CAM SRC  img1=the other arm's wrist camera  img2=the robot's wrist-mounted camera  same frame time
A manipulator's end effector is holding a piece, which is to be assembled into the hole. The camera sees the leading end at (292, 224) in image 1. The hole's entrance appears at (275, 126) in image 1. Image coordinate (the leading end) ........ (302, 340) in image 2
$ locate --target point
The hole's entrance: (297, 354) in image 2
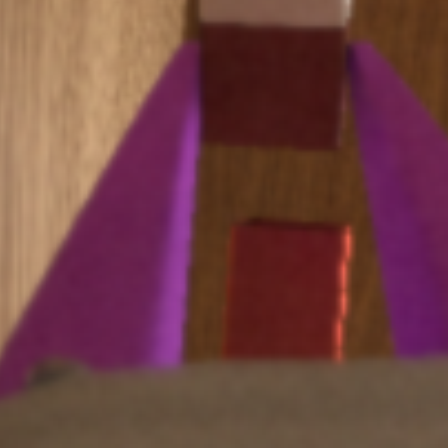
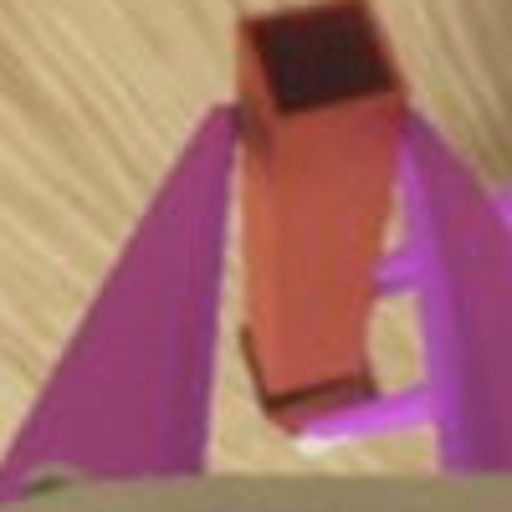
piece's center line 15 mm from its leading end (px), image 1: (286, 307)
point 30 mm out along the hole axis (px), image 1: (271, 277)
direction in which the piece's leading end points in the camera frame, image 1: [0.07, -0.99, 0.12]
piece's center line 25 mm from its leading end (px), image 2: (306, 285)
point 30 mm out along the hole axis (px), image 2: (255, 310)
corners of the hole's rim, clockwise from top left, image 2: (242, 330), (327, 297), (355, 379), (267, 413)
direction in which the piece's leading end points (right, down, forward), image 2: [-0.03, 0.62, 0.78]
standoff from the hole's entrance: 17 mm
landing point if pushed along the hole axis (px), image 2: (323, 363)
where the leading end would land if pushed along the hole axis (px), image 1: (296, 136)
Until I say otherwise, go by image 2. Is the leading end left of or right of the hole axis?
right
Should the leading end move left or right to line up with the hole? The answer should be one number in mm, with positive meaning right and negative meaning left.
-6
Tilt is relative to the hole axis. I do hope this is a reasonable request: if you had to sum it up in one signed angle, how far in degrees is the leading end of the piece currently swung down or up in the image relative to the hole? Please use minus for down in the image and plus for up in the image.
-5.9°
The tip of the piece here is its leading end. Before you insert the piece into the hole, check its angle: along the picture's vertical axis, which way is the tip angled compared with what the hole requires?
Down
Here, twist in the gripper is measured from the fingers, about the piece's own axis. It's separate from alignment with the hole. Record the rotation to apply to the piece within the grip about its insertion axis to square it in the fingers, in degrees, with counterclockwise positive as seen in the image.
-17.3°
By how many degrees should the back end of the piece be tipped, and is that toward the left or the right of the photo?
17.1°, toward the left.
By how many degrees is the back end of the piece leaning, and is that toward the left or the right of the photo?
17.1°, toward the right.
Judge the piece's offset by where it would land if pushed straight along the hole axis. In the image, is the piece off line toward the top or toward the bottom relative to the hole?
Toward the bottom
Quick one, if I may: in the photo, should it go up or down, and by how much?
Up, 2 mm
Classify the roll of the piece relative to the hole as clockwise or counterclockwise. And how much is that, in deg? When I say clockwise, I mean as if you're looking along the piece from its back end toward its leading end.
0.2° counterclockwise
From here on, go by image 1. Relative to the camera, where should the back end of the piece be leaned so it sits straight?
Away from the camera
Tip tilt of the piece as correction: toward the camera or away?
As correction, the tip should be tilted 18.0° toward the camera.
